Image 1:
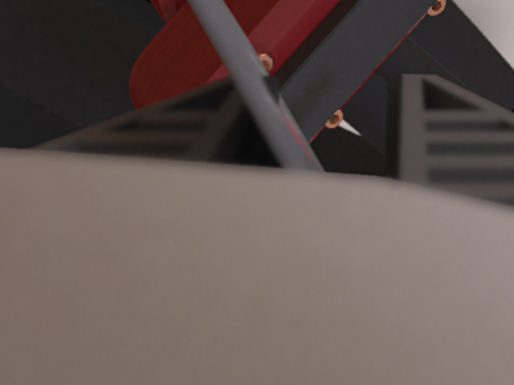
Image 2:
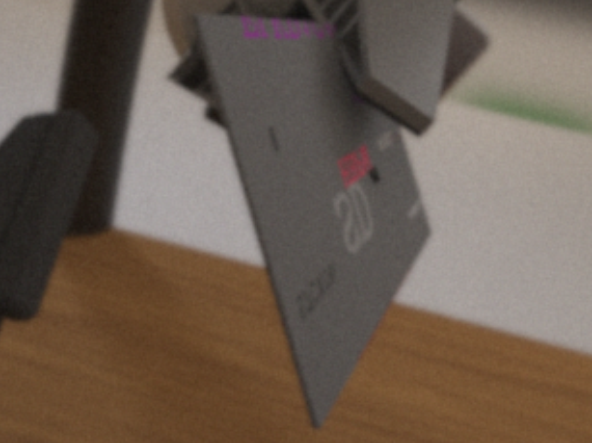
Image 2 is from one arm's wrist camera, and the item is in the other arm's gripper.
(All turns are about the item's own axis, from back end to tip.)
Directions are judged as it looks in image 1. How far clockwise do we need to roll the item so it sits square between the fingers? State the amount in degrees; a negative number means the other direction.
30

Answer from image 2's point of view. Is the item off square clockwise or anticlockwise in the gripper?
Clockwise

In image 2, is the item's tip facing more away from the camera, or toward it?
Toward

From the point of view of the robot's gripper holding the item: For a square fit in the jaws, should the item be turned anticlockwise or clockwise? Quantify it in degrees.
30° clockwise
